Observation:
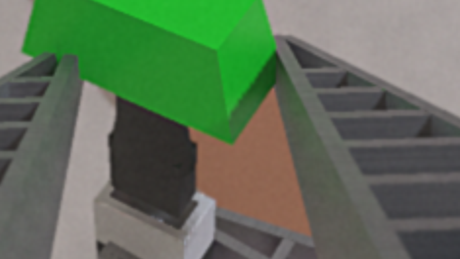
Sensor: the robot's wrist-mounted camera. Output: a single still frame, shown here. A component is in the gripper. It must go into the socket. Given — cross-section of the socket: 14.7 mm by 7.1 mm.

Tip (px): (153, 190)
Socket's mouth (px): (153, 199)
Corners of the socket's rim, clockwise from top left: (129, 169), (199, 202), (180, 230), (108, 196)
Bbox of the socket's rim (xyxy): [108, 169, 199, 230]
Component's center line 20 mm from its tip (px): (151, 114)
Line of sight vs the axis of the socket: 37.4°
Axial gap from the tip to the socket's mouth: 2.4 mm
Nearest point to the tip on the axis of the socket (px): (153, 190)
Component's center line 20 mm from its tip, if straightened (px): (152, 114)
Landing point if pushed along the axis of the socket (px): (153, 199)
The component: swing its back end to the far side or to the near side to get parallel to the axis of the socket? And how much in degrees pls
0.1° to the far side
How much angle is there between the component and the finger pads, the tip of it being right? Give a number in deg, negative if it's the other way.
-1.4
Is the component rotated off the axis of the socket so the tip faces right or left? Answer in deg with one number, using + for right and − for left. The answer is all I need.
0.1
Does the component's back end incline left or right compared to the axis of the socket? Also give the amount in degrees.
0.1° left
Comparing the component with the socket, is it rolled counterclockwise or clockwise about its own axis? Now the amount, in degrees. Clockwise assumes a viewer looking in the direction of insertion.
0.0°
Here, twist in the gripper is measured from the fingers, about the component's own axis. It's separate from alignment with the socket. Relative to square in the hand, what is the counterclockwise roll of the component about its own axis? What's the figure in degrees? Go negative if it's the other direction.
-31.2
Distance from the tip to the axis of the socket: 0.1 mm
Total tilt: 0.1°
